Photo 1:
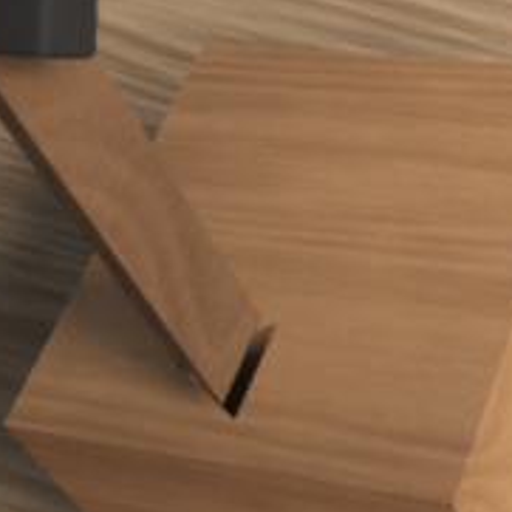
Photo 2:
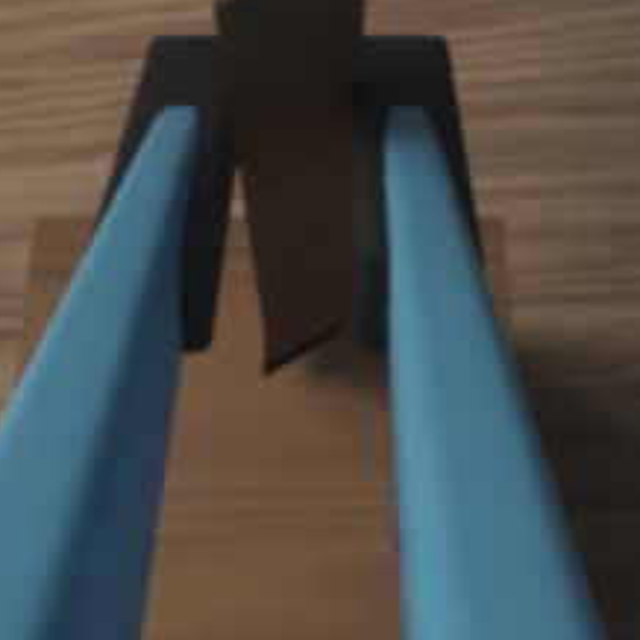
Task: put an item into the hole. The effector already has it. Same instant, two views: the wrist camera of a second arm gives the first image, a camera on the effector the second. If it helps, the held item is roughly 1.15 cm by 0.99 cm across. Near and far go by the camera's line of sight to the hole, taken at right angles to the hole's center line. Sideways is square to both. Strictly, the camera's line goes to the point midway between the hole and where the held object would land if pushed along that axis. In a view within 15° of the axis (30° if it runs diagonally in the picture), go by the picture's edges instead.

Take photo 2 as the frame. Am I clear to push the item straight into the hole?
Yes. It's lined up and straight, so guide it straight in.
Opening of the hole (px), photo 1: (227, 366)
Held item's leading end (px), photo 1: (216, 356)
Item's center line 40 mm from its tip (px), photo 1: (59, 128)
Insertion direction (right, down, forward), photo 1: [0.26, 0.64, 0.73]
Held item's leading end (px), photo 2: (299, 309)
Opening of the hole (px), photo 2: (297, 318)
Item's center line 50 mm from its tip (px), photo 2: (285, 141)
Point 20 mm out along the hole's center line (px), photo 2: (292, 263)
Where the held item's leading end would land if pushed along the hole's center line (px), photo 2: (300, 316)
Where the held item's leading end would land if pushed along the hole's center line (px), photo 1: (224, 368)
